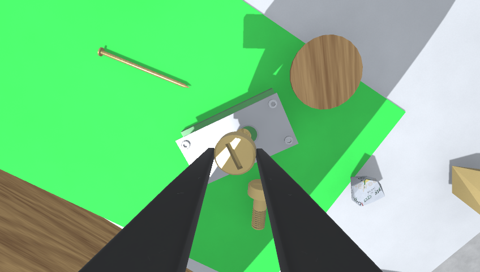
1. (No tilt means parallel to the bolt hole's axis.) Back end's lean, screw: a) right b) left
b
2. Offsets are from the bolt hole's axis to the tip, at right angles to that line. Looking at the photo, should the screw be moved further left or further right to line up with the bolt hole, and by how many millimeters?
Further right, 3.7 mm
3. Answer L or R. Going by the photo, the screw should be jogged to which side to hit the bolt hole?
R
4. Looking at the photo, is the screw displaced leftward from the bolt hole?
Yes
